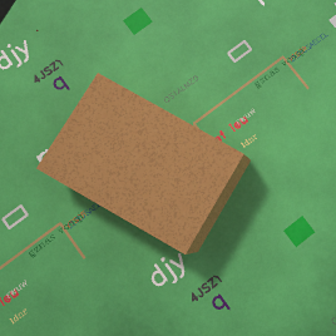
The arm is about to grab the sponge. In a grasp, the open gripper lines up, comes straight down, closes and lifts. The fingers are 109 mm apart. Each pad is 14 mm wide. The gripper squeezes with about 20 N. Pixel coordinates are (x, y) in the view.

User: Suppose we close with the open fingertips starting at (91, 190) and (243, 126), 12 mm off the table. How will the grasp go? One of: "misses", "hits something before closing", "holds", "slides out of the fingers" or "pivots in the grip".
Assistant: hits something before closing
